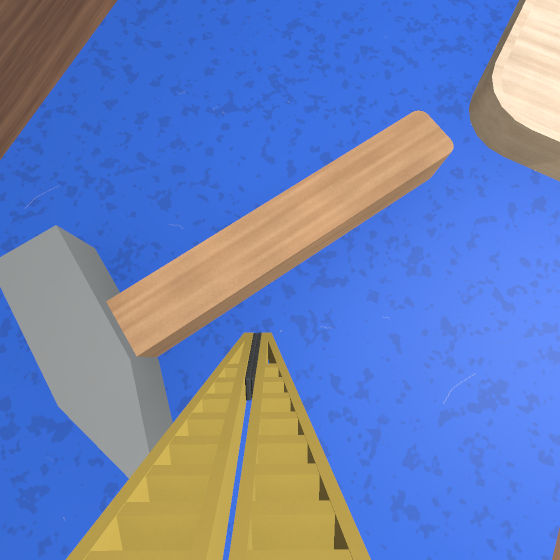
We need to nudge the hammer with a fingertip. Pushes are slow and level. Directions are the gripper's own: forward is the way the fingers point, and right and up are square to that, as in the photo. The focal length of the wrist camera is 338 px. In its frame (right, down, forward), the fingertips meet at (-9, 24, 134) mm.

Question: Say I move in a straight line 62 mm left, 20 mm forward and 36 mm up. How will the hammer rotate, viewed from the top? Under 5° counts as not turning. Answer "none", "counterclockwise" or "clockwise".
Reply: counterclockwise

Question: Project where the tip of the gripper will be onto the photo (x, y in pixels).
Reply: (112, 243)

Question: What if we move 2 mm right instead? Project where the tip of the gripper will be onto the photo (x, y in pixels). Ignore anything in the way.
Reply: (263, 341)
